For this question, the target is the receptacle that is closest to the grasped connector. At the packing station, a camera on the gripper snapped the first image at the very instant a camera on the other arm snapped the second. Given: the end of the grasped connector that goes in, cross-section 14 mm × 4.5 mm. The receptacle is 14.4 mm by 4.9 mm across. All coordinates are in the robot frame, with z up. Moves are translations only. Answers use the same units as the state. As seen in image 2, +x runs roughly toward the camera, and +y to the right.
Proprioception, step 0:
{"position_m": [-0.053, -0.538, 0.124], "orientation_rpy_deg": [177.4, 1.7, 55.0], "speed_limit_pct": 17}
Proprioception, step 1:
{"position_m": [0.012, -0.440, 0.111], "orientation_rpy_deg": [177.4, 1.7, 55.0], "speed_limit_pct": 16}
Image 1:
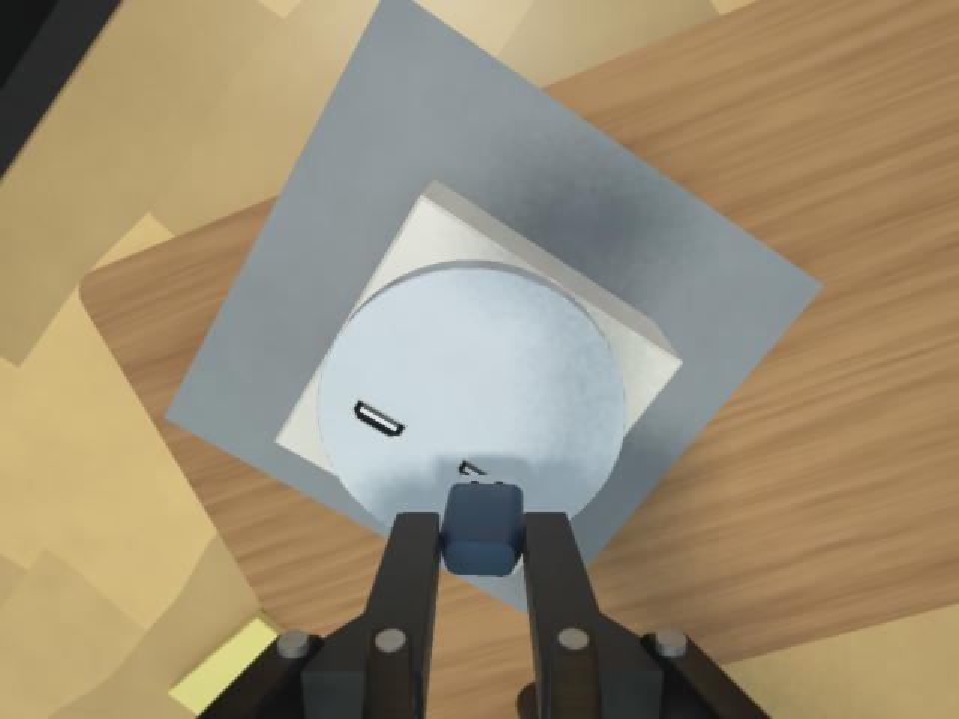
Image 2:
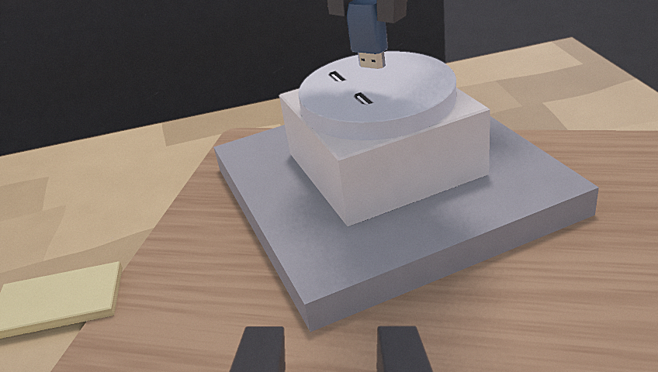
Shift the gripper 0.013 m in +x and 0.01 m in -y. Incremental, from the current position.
[0.013, -0.010, 0.000]

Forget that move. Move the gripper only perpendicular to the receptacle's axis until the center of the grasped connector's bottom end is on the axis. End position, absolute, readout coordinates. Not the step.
[0.017, -0.446, 0.111]

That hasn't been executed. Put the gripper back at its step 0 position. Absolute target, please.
[-0.053, -0.538, 0.124]
